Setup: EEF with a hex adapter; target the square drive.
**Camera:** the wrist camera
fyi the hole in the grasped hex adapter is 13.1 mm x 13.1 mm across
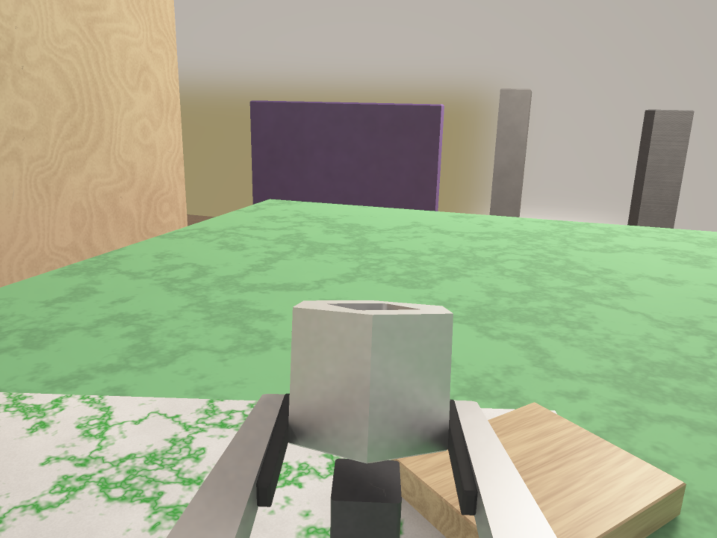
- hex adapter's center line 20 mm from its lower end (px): (372, 324)
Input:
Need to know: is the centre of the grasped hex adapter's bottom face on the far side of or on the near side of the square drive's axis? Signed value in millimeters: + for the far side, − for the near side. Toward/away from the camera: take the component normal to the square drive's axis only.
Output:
0.0
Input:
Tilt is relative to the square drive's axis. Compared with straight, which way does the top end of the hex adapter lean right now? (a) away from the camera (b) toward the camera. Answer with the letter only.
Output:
a
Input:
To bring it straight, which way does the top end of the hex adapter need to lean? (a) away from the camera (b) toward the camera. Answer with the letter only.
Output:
b
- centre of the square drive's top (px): (366, 479)
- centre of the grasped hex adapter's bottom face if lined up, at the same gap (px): (368, 433)
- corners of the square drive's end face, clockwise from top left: (335, 458), (399, 460), (402, 503), (330, 500)
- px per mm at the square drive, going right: 5.3
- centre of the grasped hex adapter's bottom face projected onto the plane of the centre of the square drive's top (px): (366, 479)
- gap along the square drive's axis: 9.7 mm
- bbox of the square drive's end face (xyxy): [330, 458, 402, 503]
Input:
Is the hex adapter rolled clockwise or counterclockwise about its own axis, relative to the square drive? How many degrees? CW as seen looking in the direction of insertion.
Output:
counterclockwise, 30°
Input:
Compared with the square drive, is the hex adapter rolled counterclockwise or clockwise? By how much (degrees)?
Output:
counterclockwise, 30°
